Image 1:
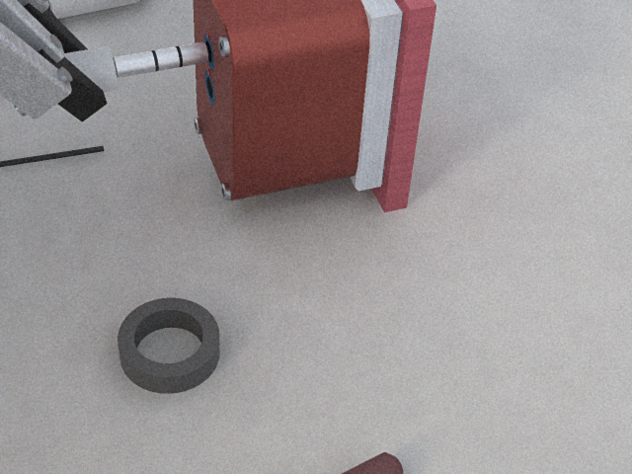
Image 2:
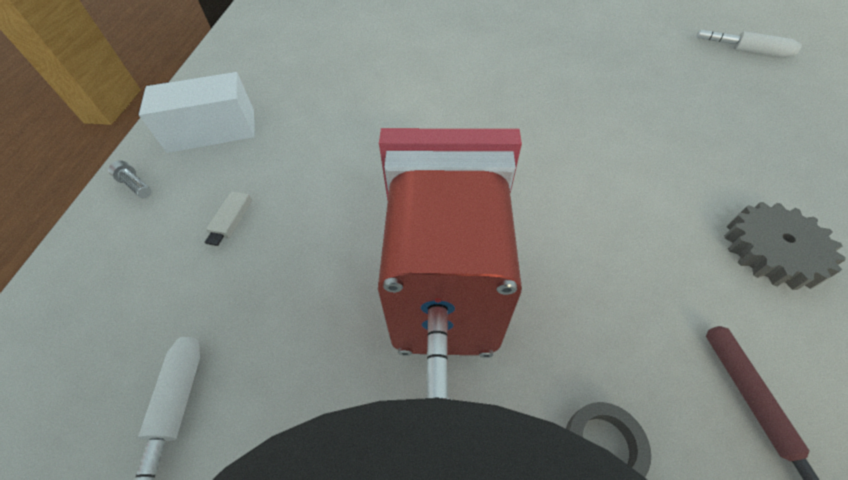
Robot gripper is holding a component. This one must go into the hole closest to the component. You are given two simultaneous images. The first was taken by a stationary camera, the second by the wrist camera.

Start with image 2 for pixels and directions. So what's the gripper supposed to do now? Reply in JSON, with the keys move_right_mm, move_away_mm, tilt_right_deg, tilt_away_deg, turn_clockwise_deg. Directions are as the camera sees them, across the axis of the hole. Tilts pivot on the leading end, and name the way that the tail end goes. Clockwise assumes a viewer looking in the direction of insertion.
{"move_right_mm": 0.0, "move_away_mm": 0.1, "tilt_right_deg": 0, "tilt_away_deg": 0, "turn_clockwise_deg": 0}
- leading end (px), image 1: (208, 51)
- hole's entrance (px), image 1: (209, 51)
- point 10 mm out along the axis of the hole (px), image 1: (177, 57)
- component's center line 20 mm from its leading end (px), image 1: (144, 62)
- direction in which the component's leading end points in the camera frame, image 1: [0.94, -0.21, 0.26]
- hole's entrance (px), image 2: (437, 308)
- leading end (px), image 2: (437, 308)
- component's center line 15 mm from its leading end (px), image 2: (437, 352)
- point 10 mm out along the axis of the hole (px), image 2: (437, 336)
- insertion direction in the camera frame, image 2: [0.03, -0.82, 0.58]
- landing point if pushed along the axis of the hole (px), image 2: (437, 308)
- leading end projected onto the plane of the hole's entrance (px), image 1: (209, 51)

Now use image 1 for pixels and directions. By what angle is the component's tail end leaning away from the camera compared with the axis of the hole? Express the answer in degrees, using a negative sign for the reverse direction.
0
